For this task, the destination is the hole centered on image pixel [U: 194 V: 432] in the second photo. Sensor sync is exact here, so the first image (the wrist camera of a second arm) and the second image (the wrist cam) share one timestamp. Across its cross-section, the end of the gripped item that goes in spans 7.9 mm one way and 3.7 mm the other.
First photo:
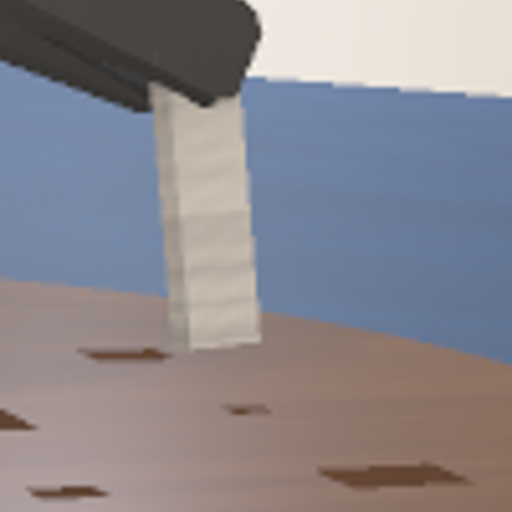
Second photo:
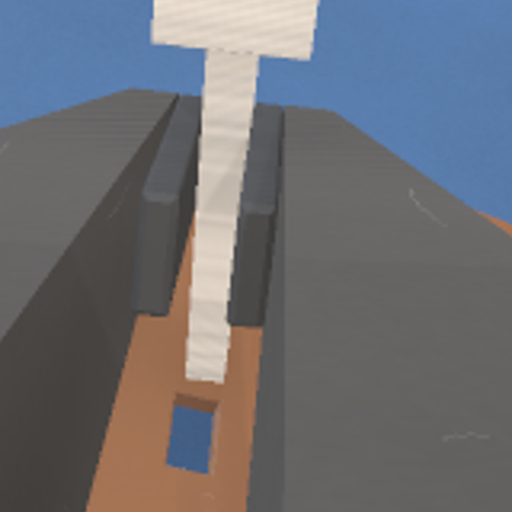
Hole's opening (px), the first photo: (126, 355)
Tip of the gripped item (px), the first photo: (216, 345)
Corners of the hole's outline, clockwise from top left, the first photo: (78, 351), (154, 349), (175, 358), (98, 360)
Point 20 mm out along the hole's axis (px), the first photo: (145, 149)
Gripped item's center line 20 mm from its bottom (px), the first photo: (199, 141)
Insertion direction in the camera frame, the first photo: [-0.08, 0.96, 0.26]
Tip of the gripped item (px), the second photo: (209, 346)
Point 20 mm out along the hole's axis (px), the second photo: (256, 298)
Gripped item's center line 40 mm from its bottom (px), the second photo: (234, 41)
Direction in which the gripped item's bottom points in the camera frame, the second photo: [-0.05, 0.75, 0.66]
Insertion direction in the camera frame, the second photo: [-0.26, 0.77, 0.59]
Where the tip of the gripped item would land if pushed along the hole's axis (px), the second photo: (206, 351)
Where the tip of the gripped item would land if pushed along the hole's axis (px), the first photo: (215, 353)
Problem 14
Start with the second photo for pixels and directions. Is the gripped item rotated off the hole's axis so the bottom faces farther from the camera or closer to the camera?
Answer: Farther
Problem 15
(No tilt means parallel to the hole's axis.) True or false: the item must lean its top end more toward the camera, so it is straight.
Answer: False
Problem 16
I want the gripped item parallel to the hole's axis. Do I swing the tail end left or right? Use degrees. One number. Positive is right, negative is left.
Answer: 10
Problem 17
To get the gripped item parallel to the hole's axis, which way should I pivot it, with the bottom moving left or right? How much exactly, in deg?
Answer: Left, 10°
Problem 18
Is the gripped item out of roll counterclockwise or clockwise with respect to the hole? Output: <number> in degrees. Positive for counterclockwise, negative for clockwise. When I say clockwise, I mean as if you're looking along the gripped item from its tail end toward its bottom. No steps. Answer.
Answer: 0
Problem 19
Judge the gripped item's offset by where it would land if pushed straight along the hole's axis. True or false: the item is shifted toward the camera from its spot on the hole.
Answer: False
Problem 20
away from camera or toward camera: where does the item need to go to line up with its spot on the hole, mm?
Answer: toward camera, 9.6 mm
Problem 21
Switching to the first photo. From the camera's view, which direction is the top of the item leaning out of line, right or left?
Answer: Left
